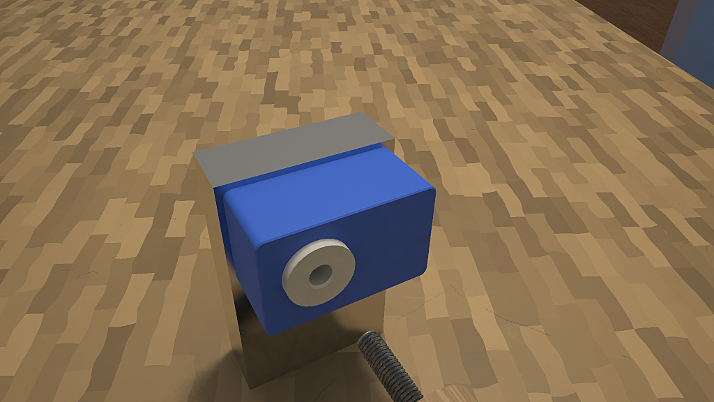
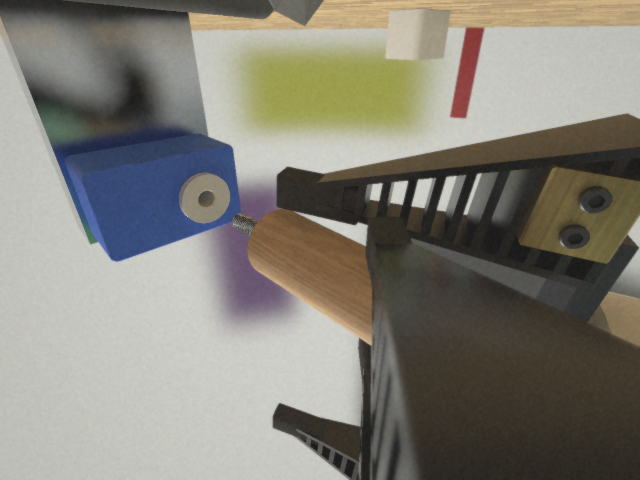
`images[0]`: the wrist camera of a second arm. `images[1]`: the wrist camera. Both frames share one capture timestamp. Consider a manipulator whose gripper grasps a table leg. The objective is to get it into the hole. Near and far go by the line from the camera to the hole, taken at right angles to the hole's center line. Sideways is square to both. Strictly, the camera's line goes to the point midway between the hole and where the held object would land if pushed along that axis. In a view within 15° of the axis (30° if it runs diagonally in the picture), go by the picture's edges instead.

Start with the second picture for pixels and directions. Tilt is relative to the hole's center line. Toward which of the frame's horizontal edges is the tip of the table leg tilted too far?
Toward the bottom edge
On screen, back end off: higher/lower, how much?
Higher, 2°
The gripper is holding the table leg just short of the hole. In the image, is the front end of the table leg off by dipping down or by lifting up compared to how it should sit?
down
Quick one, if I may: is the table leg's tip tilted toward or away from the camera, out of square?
Away
